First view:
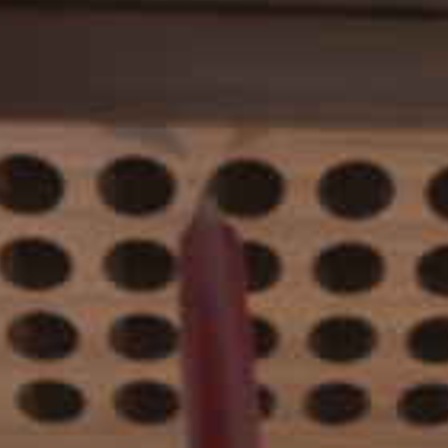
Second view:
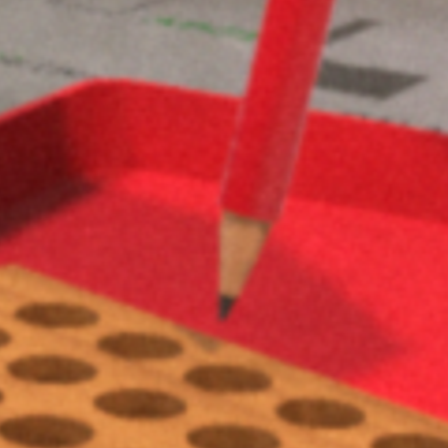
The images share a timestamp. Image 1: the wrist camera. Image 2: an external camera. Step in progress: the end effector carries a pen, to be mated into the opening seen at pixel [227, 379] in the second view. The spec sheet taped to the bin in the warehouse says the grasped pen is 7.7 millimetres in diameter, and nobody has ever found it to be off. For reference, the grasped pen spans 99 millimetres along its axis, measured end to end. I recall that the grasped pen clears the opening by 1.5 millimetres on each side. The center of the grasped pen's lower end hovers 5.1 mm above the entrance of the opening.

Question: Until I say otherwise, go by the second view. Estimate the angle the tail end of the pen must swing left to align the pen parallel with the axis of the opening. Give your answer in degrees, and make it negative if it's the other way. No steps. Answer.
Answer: 10
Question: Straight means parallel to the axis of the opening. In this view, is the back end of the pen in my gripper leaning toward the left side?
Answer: No
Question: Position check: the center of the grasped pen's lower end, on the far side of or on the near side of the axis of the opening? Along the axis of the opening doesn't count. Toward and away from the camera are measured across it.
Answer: far side
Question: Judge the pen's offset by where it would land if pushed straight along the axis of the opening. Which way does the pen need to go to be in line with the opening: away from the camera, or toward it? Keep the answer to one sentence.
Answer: It needs to go toward the camera.
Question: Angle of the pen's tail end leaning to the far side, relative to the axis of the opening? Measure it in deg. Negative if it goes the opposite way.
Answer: 5
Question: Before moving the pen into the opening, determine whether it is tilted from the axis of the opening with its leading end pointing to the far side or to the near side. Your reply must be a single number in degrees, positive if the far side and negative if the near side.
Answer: -5
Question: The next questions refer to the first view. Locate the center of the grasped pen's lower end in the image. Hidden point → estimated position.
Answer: (205, 189)
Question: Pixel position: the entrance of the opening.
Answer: (246, 189)
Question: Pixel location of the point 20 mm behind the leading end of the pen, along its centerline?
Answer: (211, 277)
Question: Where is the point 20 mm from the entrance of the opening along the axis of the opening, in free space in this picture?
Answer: (244, 296)
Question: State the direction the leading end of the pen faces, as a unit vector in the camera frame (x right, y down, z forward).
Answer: [-0.12, -0.47, 0.87]
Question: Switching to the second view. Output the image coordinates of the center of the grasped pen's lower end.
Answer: (222, 320)
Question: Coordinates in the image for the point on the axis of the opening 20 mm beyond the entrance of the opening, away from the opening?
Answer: (237, 216)
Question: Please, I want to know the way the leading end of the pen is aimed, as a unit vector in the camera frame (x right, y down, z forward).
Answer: [-0.27, 0.91, 0.30]
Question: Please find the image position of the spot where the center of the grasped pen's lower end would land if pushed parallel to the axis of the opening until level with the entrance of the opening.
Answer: (219, 360)
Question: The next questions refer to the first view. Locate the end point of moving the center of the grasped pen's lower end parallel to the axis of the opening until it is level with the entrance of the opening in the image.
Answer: (207, 164)
